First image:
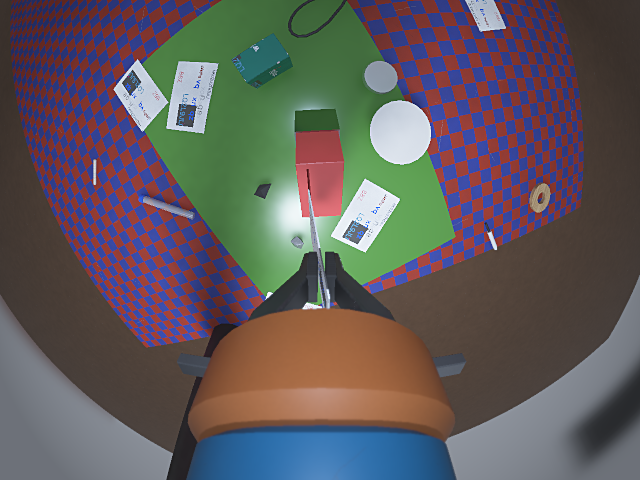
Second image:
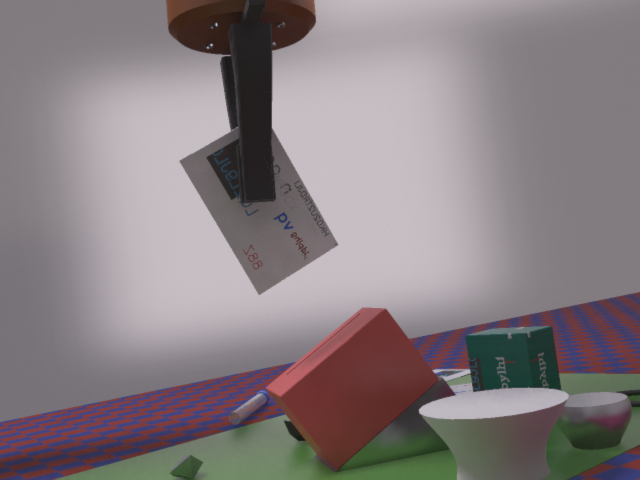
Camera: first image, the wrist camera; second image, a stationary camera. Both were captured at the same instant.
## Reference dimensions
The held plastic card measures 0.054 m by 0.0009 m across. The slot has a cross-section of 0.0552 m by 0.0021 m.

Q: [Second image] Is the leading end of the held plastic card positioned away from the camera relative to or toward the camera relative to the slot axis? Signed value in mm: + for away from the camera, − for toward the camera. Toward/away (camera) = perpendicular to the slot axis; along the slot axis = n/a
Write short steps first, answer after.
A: The second image: leading end at [299, 269], slot at [323, 343]
The first image: leading end at [310, 215], slot at [309, 190]
Let g be the gap along the axis, d the offset away from the second image's camera, and s the offset to the right in the second image
s ≈ 14.2 mm
In the second image it looks 41.3 mm out along the axis: 0.98 g + 0.2 d = 41.3
In the first image it looks -0.3 mm across the axis (right is positive): -0.99 d + 0.15 s = -0.3
Solving: g = 41.6 mm, d = 2.5 mm
So: +2.5

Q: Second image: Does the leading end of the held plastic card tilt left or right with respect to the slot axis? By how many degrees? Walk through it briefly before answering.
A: Leading end at [299, 269]
50 mm back along its center line: [254, 193]
If it were straight, that would be at [245, 198]
The difference has a component of 10.7 px right
At about 1.8 px/mm, that's 10.7 / 1.8 = 5.9 mm
Its rear end leans asin(5.9 / 50) = 7° that way, so its leading end points left
So: Left, 7°

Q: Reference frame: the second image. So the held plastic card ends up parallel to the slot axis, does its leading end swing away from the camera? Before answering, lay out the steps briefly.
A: If it were straight, the held plastic card would be seen about 83° from end-on
It's seen about 79° from end-on
Its rear end leans 83 - 79 = 4° toward the camera, so its leading end points away from the camera
So: No
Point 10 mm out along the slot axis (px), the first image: [309, 198]
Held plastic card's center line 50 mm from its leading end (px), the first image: [319, 268]
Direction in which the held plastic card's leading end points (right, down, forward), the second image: [0.49, 0.86, 0.17]
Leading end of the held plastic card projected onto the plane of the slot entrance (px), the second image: [343, 327]
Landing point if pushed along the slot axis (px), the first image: [308, 179]
